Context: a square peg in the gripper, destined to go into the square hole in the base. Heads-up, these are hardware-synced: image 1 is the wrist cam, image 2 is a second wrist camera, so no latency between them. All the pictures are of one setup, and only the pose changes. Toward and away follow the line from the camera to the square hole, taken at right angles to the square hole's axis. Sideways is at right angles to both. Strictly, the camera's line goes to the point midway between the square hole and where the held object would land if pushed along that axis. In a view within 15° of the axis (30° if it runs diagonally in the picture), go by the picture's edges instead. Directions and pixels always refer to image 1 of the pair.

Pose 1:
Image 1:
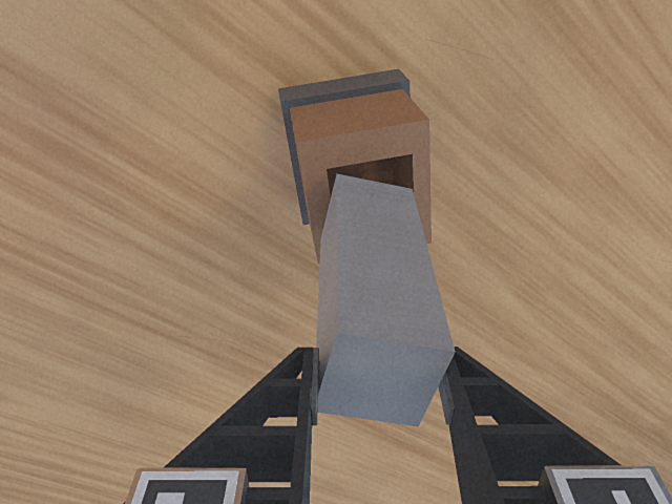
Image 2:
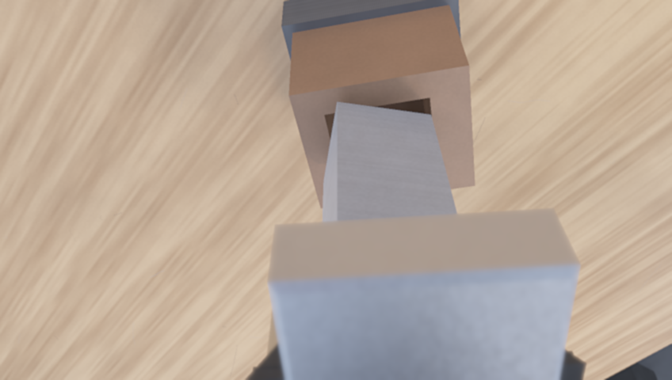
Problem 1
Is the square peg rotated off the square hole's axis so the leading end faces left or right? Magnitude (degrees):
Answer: 8 degrees right
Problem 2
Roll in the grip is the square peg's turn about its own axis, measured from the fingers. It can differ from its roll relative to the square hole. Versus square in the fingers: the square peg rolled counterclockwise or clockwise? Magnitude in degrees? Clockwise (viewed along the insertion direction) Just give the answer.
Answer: 13 degrees clockwise
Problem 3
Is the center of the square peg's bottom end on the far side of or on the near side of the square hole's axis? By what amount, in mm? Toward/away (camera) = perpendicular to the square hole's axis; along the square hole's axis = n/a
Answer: 1.0 mm to the far side

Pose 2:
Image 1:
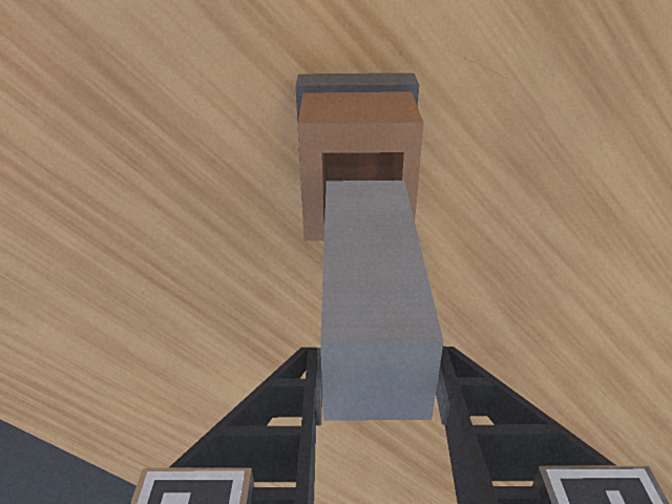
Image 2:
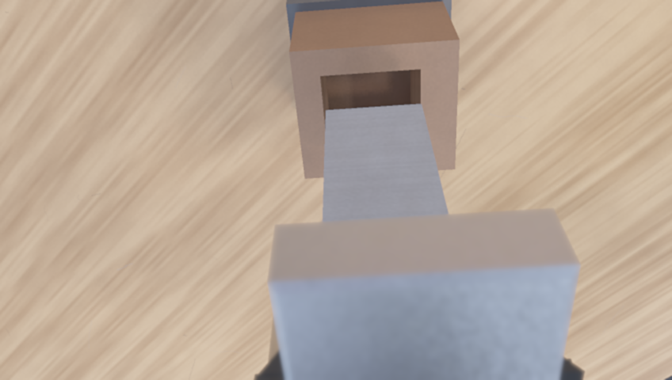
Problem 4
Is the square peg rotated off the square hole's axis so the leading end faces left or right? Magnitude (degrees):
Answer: 0 degrees
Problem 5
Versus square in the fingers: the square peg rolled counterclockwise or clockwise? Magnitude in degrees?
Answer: 0 degrees
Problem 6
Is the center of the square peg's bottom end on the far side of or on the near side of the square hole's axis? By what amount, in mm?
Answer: 0.0 mm

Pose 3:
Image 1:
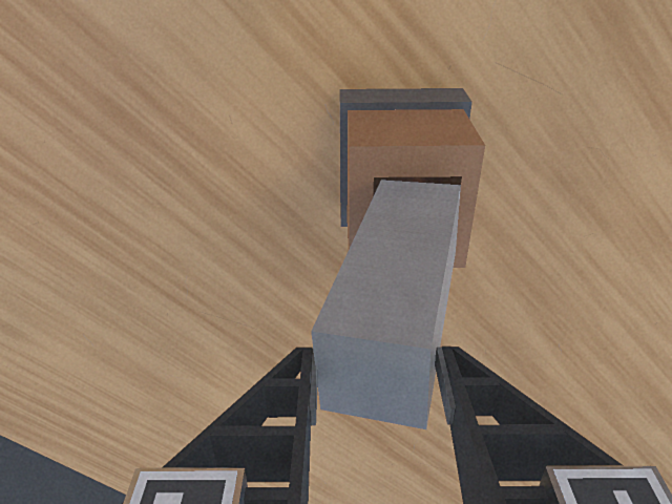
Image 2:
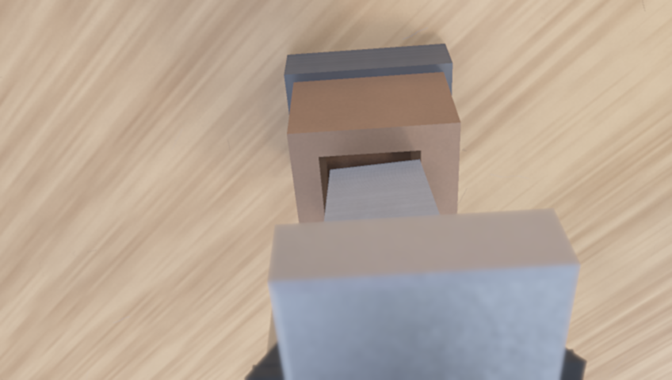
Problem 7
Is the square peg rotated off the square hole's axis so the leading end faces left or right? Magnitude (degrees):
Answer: 15 degrees right
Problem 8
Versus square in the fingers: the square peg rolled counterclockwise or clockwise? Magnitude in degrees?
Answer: 3 degrees counterclockwise
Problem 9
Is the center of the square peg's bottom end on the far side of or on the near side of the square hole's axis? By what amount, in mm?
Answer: 1.6 mm to the near side

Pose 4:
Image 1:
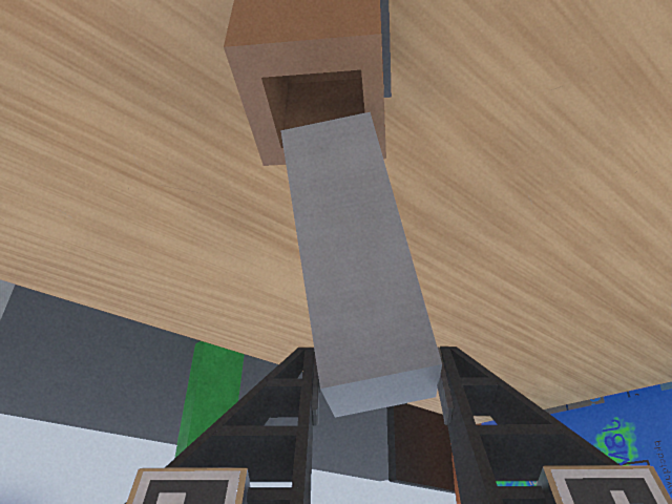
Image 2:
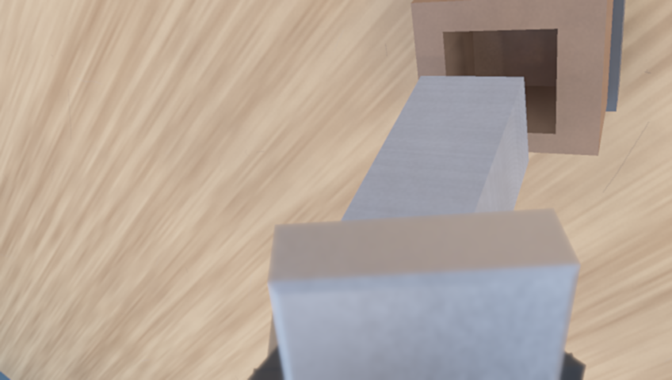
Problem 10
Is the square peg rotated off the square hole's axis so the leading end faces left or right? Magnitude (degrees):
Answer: 11 degrees left
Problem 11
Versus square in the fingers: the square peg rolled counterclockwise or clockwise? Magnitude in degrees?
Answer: 6 degrees counterclockwise
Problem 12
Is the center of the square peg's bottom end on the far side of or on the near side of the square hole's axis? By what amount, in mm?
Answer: 2.7 mm to the far side

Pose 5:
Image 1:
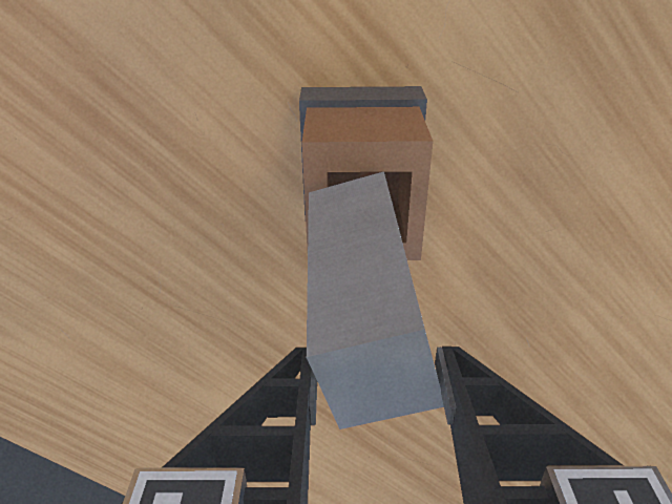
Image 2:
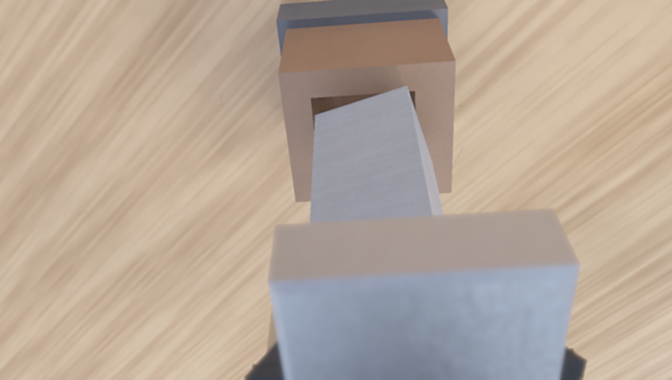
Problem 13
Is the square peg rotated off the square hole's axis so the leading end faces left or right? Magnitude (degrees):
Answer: 2 degrees left
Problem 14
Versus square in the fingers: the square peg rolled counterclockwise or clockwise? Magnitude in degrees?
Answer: 16 degrees counterclockwise
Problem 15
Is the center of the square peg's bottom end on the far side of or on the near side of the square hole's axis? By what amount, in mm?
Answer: 2.9 mm to the near side

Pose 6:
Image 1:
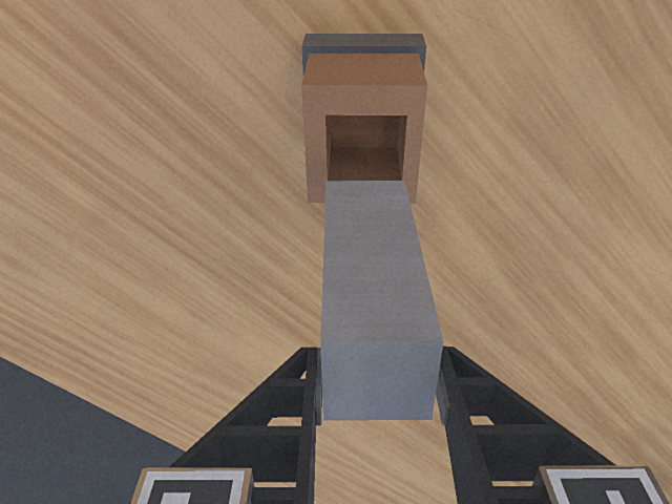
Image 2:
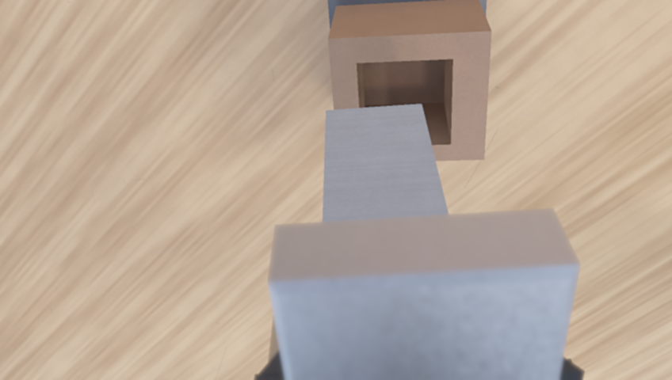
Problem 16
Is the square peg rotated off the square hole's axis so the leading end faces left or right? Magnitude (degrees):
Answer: 2 degrees left
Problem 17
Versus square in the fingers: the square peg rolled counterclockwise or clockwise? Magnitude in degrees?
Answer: 0 degrees
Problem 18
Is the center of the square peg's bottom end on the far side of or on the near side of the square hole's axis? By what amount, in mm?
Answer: 8.3 mm to the far side
